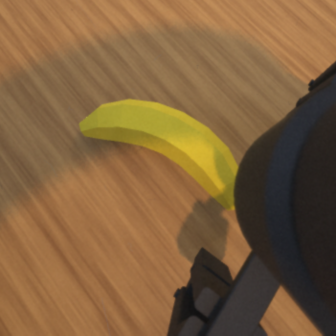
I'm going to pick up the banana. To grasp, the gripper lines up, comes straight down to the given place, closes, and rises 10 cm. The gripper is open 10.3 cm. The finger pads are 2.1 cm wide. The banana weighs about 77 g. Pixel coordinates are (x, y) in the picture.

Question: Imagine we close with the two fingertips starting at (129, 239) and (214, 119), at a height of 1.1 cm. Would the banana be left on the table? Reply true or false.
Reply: false
